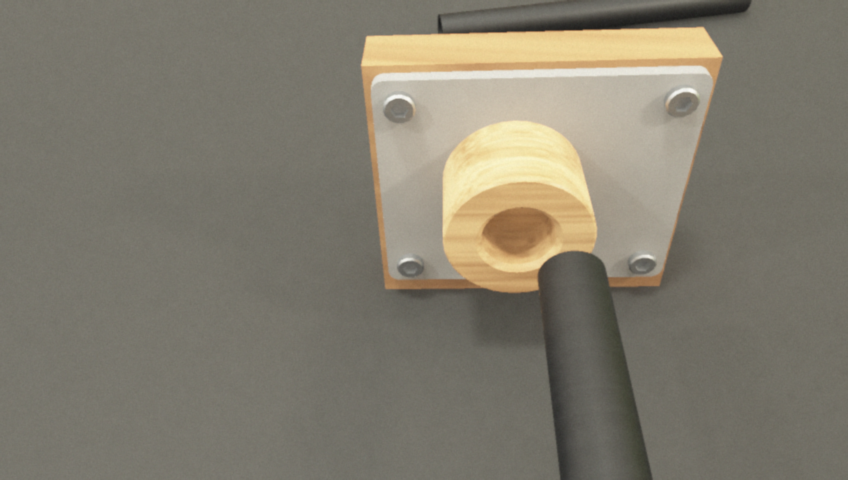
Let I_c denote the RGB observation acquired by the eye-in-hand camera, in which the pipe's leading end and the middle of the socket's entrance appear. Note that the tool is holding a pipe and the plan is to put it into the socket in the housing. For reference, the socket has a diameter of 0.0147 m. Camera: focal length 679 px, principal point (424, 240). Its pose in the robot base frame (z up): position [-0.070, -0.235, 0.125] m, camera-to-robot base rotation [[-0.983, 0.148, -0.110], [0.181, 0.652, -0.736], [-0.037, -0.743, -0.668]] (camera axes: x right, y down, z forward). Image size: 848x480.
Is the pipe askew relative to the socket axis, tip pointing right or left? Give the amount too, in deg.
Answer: 1° right

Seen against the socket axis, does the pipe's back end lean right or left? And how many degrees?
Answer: 1° left

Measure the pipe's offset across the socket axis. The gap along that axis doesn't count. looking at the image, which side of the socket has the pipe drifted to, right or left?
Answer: right

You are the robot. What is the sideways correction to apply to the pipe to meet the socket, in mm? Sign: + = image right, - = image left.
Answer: -8.6 mm

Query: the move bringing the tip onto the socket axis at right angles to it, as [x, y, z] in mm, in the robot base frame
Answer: [8.6, -1.8, 0.3]

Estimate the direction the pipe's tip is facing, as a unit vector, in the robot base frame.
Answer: [-0.22, -0.97, 0.00]

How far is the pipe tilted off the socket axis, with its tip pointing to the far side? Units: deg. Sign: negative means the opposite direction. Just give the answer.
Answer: 0

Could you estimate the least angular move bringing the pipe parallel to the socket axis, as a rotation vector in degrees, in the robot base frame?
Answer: [0, 0, 1]

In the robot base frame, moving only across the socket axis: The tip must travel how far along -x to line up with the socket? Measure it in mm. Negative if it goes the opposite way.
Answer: -8.6

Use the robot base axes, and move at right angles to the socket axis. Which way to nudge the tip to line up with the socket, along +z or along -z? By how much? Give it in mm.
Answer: 0.3 mm +z

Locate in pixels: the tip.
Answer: (571, 275)

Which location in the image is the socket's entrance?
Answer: (519, 241)

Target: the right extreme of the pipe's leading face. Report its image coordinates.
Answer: (606, 270)

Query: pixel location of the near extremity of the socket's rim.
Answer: (513, 212)

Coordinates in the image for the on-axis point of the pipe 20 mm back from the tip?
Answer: (586, 362)

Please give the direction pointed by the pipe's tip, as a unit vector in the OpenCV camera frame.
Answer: [0.04, -0.67, 0.74]

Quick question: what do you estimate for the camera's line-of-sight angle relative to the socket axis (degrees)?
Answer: 42

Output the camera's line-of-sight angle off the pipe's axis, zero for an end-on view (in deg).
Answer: 46

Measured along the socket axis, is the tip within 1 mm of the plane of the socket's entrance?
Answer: no

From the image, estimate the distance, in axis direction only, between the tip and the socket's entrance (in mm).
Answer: 9.3

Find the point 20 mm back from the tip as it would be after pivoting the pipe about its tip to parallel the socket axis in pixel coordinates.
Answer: (589, 362)

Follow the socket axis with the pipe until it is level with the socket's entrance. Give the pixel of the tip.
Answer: (564, 241)

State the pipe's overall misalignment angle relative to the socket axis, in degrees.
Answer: 1
